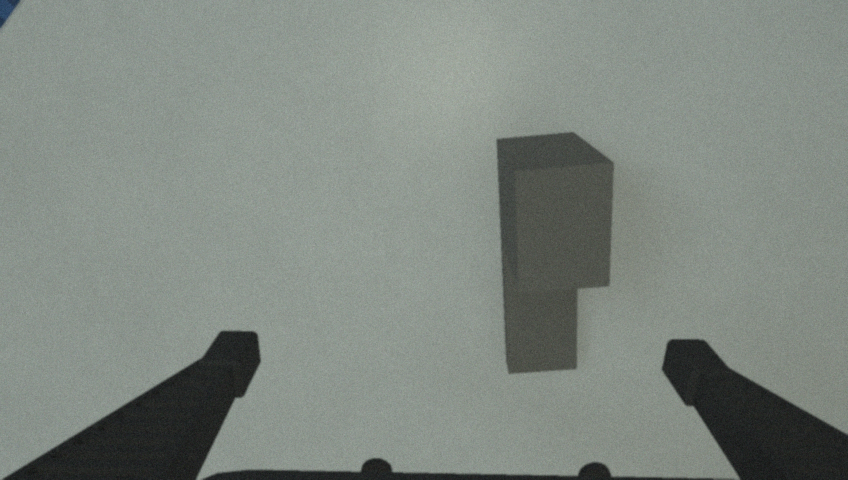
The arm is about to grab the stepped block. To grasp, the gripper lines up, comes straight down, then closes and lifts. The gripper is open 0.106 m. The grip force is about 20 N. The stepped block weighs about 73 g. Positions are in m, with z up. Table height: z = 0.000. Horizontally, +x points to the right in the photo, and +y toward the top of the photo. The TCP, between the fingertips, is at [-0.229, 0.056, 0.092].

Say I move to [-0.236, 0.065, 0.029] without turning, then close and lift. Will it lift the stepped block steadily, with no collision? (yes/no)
no

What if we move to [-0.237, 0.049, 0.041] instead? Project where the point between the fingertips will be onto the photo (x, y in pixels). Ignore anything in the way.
[430, 287]

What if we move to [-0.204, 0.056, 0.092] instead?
[557, 351]

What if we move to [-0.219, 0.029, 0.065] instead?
[485, 376]

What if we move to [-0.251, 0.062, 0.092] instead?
[378, 330]

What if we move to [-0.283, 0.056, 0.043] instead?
[298, 271]

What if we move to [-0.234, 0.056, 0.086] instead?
[443, 339]
